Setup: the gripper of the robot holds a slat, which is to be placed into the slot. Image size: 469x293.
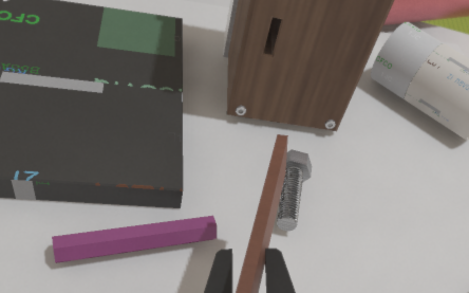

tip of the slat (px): (281, 154)
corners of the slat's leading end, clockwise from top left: (277, 133), (288, 135), (285, 173), (275, 171)
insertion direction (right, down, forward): [-0.03, -0.78, 0.62]
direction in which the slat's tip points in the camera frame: [0.19, -0.73, 0.66]
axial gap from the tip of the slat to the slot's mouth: 65.6 mm
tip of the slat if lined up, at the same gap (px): (281, 154)
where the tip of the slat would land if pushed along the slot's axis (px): (272, 37)

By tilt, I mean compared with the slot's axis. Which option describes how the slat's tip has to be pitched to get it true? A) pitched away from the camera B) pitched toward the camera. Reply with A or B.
B

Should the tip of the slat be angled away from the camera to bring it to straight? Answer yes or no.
no

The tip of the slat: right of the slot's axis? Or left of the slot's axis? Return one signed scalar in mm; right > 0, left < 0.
0.0

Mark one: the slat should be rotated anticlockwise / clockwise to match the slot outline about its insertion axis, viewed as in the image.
clockwise

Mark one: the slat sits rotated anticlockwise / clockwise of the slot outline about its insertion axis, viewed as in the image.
anticlockwise

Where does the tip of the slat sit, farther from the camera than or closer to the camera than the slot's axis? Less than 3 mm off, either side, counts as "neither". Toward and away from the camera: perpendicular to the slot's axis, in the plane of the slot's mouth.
neither

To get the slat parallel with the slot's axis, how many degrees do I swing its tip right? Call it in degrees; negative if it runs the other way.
-11.9

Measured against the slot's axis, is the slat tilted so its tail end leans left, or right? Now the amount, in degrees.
left, 11.9°
